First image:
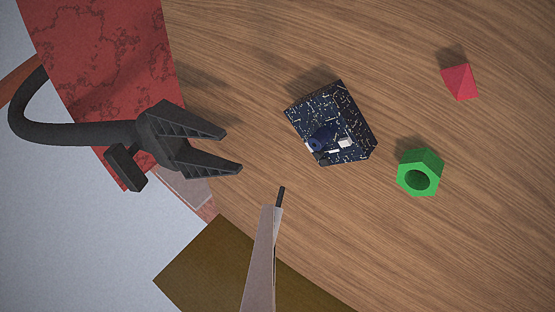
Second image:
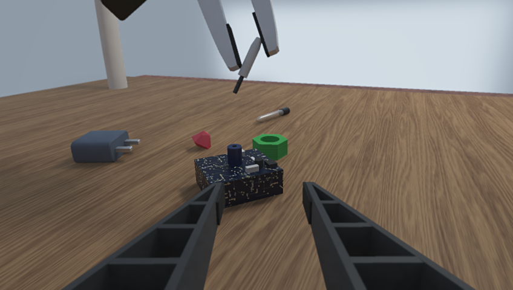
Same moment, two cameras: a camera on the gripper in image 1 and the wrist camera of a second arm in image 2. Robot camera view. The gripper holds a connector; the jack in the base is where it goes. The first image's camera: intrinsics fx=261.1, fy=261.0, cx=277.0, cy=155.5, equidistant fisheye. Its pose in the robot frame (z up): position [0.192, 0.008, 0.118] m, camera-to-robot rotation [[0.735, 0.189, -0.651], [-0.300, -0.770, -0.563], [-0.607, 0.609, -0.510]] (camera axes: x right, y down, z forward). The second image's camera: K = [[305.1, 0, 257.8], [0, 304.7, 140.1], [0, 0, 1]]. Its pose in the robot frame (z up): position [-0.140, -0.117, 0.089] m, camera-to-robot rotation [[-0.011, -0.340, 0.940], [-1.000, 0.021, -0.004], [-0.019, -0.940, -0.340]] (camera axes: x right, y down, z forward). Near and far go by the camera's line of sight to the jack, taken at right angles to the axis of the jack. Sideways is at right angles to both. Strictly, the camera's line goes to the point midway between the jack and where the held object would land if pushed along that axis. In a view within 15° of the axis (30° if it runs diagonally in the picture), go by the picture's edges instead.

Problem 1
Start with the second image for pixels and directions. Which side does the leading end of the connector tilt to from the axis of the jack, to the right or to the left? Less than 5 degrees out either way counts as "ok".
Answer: left

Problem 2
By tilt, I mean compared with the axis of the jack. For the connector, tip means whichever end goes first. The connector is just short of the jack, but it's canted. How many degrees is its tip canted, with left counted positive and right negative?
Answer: +27°

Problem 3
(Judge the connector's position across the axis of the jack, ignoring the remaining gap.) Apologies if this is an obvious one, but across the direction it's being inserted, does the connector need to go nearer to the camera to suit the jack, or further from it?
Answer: nearer

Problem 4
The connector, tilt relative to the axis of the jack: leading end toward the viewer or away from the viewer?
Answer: toward

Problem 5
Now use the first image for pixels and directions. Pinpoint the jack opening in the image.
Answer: (314, 144)

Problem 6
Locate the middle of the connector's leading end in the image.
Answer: (282, 186)

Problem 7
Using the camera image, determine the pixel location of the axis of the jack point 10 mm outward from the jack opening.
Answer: (306, 153)

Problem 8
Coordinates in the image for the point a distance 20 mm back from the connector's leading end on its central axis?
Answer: (275, 217)

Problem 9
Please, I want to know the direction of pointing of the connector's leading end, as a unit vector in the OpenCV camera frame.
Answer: [0.23, -0.91, 0.34]

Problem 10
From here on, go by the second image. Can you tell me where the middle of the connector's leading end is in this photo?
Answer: (234, 93)

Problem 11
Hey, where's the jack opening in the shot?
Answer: (234, 146)

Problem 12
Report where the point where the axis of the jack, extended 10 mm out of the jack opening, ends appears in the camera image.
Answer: (233, 134)

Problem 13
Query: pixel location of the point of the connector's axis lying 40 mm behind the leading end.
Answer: (256, 44)

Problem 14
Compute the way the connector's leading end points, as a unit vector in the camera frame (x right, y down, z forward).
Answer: [-0.42, 0.90, 0.09]

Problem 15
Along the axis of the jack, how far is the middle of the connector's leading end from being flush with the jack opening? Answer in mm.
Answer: 42.2 mm

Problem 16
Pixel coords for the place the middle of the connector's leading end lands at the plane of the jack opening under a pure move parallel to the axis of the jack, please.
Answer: (236, 144)

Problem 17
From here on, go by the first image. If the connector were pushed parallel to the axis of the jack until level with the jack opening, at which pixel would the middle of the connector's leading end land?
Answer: (317, 147)

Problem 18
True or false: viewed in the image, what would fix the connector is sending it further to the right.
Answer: False

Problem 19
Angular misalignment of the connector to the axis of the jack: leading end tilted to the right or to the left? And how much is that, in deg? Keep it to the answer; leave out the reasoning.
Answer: left, 28 degrees

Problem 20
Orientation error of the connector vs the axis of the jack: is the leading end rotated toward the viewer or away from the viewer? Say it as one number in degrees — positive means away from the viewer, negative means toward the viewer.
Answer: -11

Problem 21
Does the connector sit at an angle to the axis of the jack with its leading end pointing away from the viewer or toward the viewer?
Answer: toward
